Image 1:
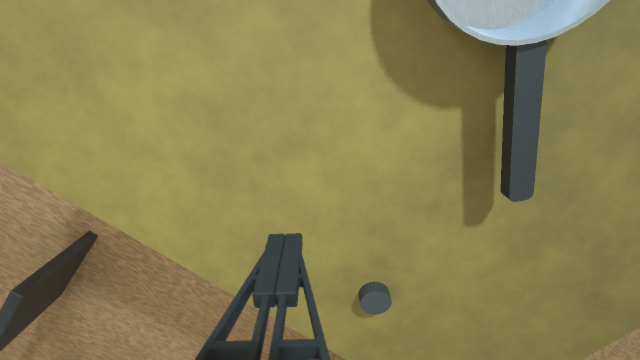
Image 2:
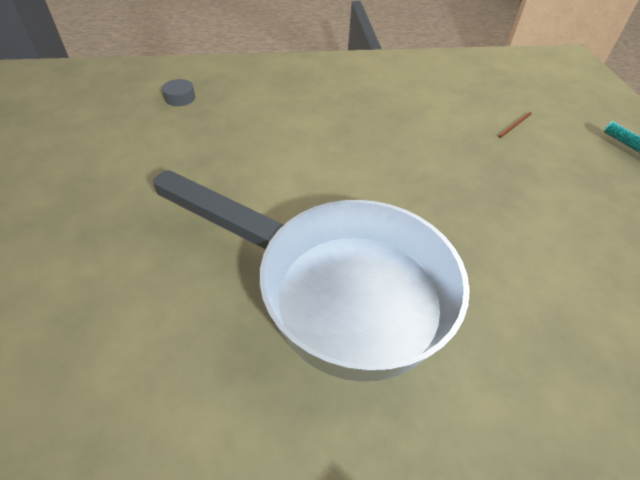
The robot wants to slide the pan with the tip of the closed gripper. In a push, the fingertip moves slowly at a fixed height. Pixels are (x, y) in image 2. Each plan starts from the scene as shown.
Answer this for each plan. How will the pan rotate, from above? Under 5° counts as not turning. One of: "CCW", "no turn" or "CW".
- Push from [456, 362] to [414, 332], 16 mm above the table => no turn
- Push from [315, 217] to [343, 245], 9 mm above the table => CW
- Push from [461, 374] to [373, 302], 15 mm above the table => no turn
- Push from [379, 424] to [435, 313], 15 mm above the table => CCW
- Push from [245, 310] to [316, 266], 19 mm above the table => CW
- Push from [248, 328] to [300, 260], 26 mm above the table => CW
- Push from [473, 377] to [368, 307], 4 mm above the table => no turn
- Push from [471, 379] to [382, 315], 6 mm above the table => no turn
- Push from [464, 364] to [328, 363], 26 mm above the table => CW
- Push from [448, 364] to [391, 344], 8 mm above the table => CW
